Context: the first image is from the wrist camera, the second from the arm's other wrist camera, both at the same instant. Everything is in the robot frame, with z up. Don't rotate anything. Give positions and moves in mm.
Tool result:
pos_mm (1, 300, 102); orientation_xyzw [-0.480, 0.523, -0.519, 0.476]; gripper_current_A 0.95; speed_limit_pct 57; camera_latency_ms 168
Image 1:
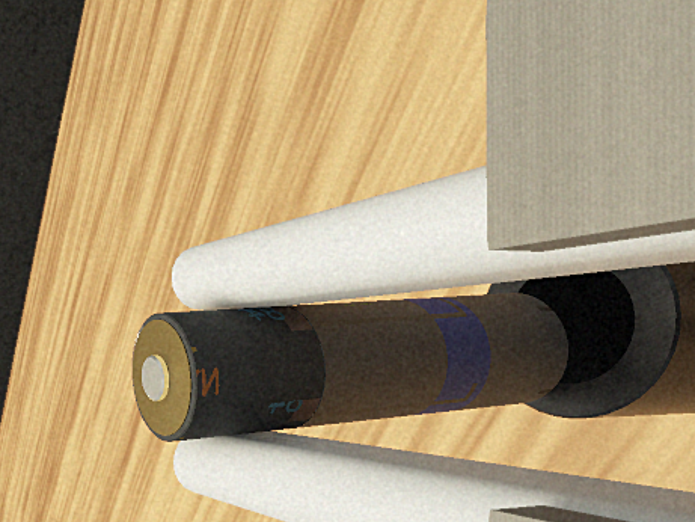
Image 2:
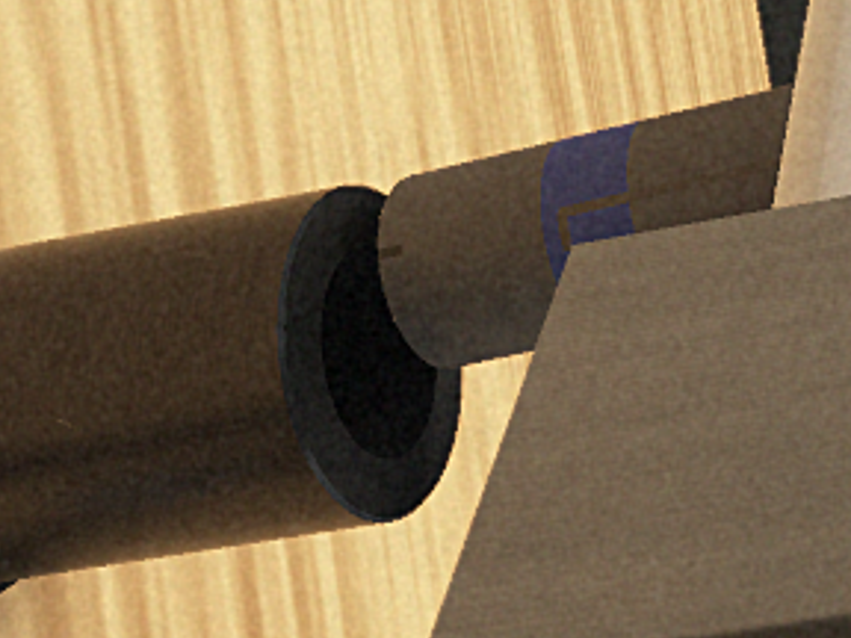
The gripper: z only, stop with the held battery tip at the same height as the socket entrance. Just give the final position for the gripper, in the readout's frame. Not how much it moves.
(1, 300, 97)
